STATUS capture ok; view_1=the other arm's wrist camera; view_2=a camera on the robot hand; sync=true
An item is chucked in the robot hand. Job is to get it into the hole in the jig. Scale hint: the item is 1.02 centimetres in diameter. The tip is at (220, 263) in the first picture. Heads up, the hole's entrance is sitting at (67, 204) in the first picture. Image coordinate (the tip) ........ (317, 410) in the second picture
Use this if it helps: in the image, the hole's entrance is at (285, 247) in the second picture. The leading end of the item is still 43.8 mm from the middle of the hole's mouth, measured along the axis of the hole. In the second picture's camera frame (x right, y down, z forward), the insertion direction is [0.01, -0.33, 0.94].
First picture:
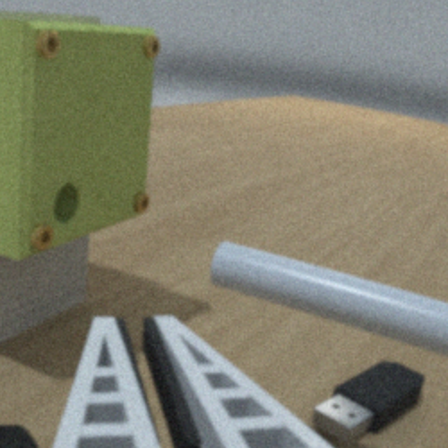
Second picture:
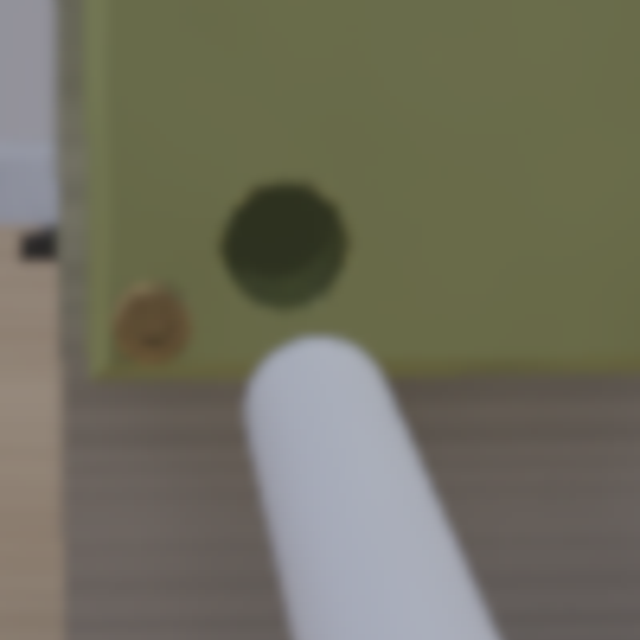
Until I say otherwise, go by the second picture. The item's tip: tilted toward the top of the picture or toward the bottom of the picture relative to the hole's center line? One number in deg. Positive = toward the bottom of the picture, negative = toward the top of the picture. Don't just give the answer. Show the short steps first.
Tip at (317, 410)
50 mm back along its center line: (377, 593)
If it were straight, that would be at (377, 593)
The difference has a component of 0.0 px toward the top of the picture
At about 17.17 px/mm, that's 0.0 / 17.17 = 0.0 mm
Its rear end leans asin(0.0 / 50) = 0° that way
So: 0

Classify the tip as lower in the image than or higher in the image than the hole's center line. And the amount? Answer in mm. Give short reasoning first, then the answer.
Tip at (317, 410), hole at (285, 247)
Gap along the axis ≈ 43.8 mm
Pushed straight in, it lands at (282, 303)
Its miss has a component of 56.0 px toward the bottom of the picture
Scale that way ≈ 11.9 px/mm
Offset = 56.0 / 11.9 = 4.7 mm
So: lower, 4.7 mm

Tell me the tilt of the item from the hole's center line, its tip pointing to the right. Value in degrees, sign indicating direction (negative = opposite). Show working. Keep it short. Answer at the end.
Tip at (317, 410)
50 mm back along its center line: (377, 593)
If it were straight, that would be at (377, 593)
The difference has a component of 0.0 px to the right
At about 17.74 px/mm, that's 0.0 / 17.74 = 0.0 mm
Its rear end leans asin(0.0 / 50) = 0° that way
So: 0

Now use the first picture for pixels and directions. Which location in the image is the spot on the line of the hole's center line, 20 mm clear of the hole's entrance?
(133, 220)

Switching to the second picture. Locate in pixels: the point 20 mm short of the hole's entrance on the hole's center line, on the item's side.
(299, 288)

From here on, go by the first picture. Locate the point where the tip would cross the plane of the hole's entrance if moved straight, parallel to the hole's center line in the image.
(66, 221)
